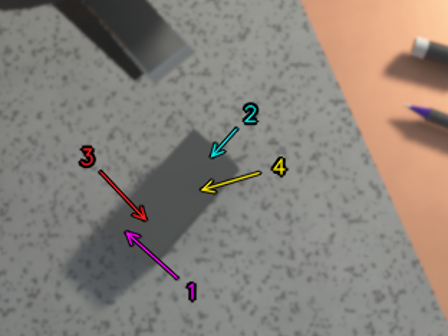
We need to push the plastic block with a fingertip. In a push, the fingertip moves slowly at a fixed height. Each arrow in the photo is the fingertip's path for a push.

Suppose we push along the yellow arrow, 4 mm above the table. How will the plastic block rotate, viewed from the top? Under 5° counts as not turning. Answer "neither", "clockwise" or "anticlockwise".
anticlockwise
